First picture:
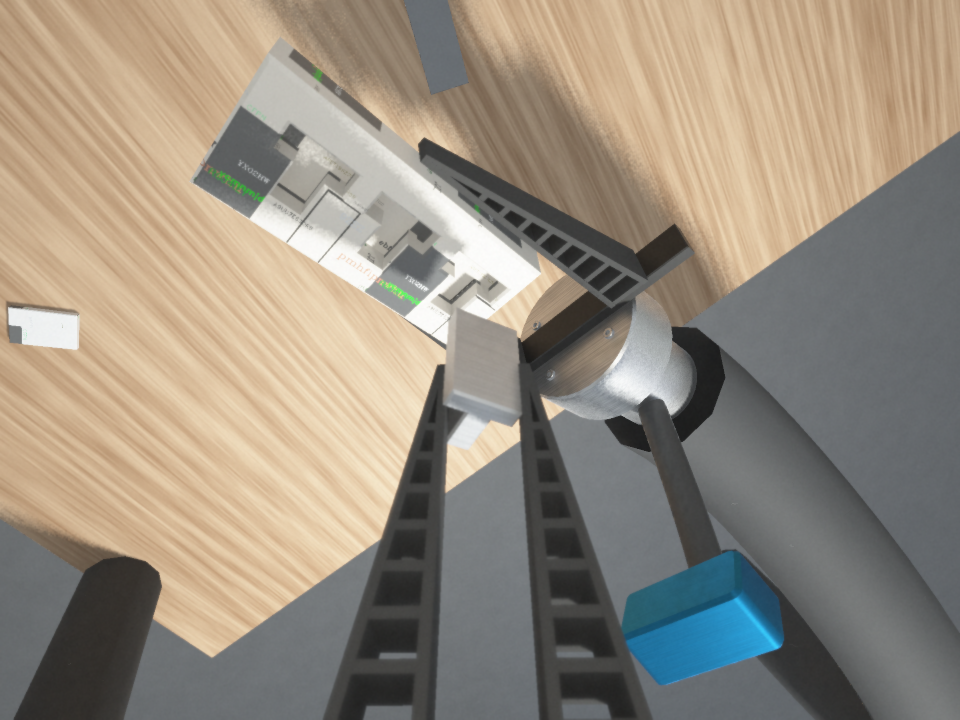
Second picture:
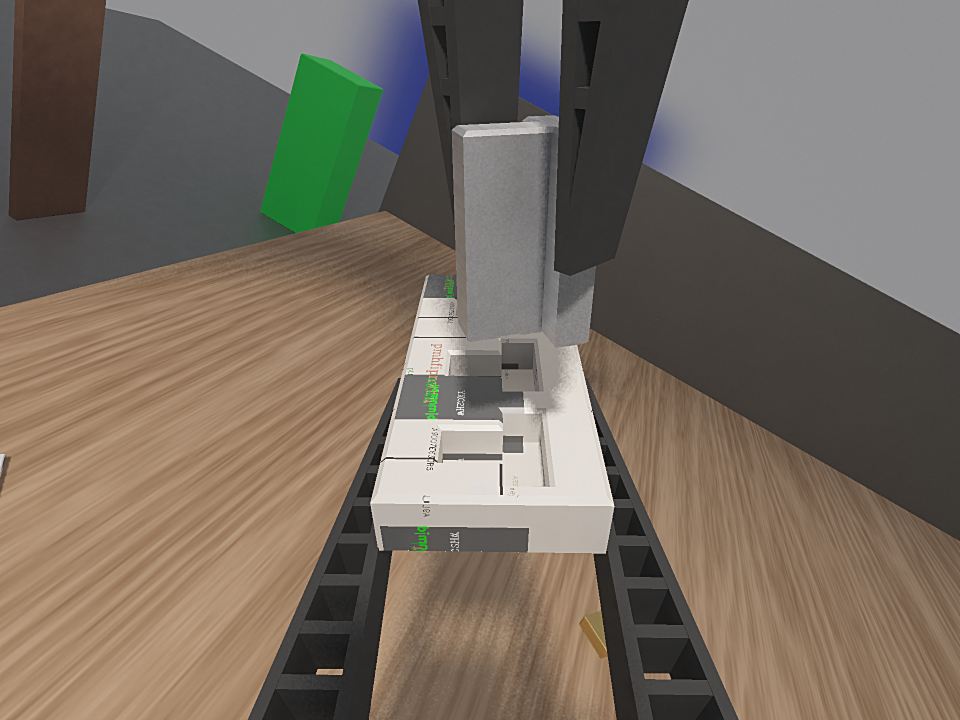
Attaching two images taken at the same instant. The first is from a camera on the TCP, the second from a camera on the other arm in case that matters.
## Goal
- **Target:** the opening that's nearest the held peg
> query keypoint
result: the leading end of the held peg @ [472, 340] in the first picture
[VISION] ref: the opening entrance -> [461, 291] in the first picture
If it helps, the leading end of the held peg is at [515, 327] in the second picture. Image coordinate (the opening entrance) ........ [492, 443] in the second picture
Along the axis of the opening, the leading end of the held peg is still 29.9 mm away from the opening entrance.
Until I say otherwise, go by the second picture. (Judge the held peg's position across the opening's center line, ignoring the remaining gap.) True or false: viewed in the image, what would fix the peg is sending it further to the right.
False
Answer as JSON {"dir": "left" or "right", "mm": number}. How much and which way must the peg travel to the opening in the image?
{"dir": "left", "mm": 4.3}
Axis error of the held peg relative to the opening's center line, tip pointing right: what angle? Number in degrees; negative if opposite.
0
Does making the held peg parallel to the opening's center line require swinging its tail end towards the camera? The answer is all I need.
Yes
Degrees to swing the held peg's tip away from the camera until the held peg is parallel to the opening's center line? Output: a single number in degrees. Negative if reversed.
3
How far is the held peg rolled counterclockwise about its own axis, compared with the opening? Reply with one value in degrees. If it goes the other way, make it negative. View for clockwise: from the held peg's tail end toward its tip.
17
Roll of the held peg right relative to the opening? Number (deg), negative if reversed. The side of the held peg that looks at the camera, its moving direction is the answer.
17
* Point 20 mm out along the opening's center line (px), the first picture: [463, 328]
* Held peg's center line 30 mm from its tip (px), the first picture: [471, 409]
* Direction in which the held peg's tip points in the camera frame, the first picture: [0.00, -0.67, 0.74]
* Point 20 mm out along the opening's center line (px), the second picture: [492, 369]
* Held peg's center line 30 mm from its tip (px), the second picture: [519, 167]
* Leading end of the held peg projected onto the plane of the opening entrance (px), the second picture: [511, 443]
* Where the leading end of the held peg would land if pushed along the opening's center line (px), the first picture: [469, 284]
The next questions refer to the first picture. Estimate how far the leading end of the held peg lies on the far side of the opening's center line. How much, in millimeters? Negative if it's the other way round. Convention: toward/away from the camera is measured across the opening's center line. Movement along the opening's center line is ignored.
-3.1
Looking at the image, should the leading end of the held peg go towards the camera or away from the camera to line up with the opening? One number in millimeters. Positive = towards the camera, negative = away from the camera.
-3.1
